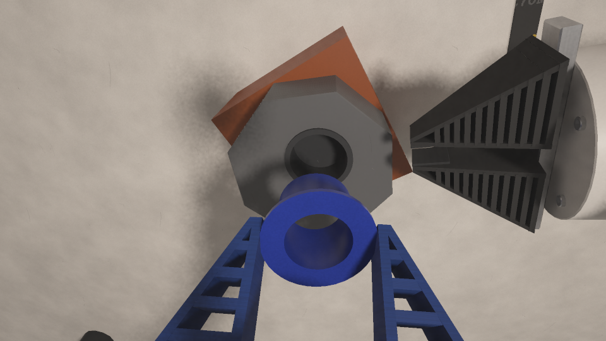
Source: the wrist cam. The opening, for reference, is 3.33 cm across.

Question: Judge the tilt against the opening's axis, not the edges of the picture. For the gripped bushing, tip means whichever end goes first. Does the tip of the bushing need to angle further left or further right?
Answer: Further right

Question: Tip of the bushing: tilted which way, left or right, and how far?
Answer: 5° to the left

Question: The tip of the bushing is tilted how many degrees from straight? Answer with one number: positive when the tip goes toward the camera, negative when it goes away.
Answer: -6°
